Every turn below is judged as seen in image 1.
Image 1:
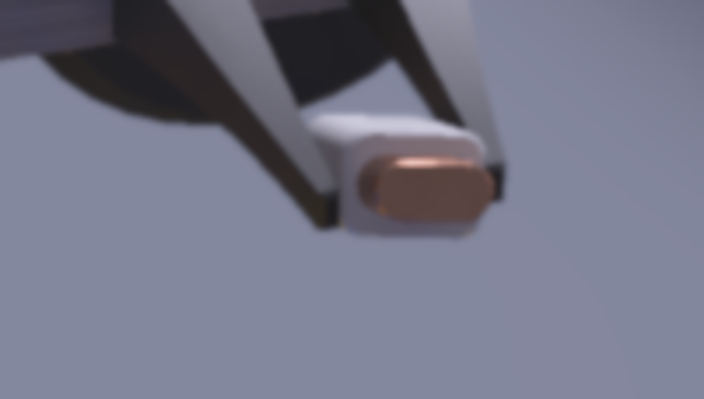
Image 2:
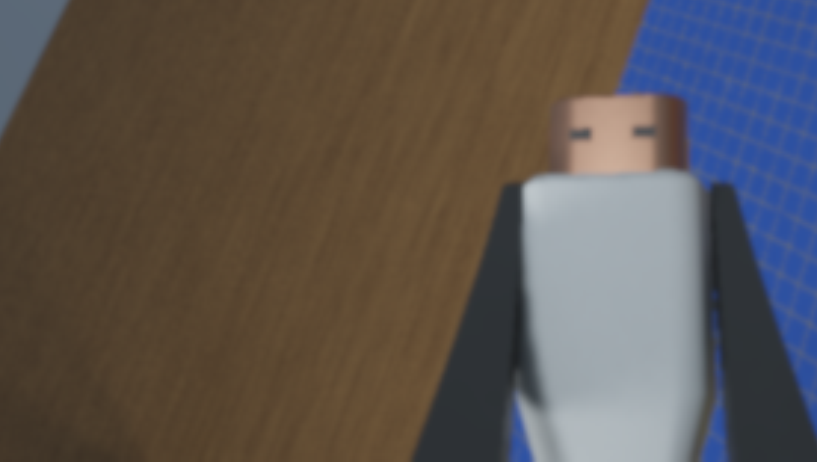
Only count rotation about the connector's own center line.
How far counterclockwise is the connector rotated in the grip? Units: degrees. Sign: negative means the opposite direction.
-10.6
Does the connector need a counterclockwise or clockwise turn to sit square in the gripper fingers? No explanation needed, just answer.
counterclockwise
